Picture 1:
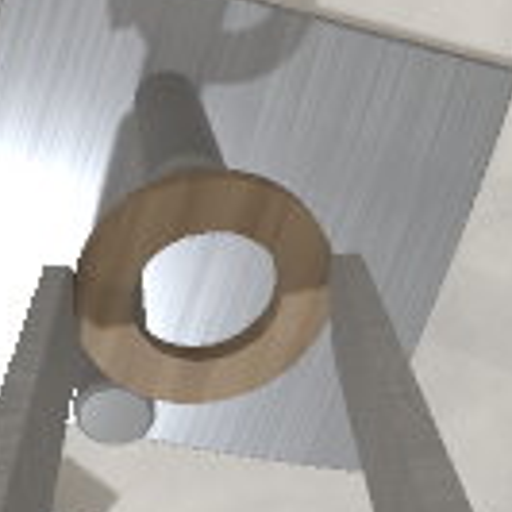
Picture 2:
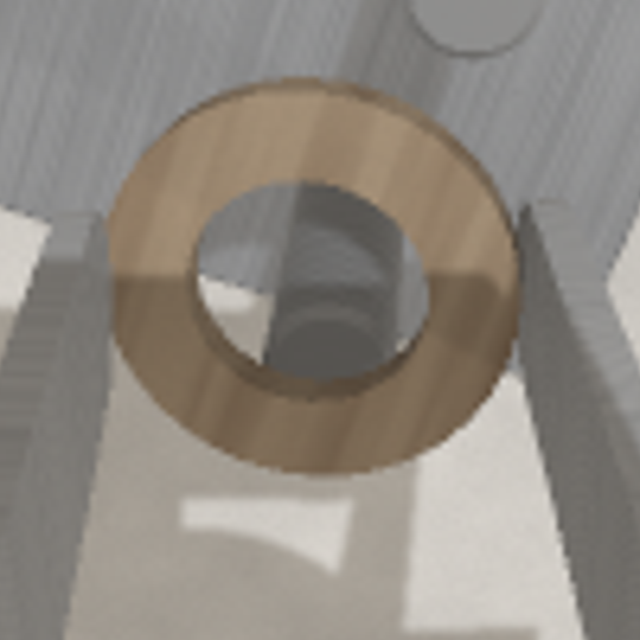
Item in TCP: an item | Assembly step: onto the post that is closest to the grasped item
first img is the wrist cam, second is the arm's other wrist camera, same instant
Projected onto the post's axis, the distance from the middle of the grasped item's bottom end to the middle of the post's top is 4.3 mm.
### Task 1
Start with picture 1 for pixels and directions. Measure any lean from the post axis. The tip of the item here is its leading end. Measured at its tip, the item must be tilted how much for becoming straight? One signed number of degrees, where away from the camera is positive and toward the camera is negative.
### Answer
+3.8°
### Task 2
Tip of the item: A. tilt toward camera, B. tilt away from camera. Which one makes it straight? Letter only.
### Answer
B
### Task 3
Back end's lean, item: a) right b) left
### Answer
a
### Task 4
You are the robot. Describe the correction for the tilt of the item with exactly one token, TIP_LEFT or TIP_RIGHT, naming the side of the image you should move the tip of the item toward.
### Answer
TIP_RIGHT
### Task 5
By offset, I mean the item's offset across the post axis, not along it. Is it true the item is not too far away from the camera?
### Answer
No
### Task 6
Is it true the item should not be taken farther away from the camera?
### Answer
Yes
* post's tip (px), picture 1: (190, 199)
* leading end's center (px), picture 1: (202, 284)
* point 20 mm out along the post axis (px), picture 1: (204, 250)
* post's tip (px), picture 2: (329, 368)
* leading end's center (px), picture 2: (314, 274)
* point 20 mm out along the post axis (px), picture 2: (315, 476)
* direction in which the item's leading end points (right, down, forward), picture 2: [0.16, -0.26, 0.95]
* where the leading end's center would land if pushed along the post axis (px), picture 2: (317, 255)
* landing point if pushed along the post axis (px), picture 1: (199, 273)
